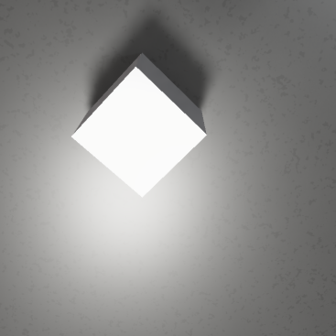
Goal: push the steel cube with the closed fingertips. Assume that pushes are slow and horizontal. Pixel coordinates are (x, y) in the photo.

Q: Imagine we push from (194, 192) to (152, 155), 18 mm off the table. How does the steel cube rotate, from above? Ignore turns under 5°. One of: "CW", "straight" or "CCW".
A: CW
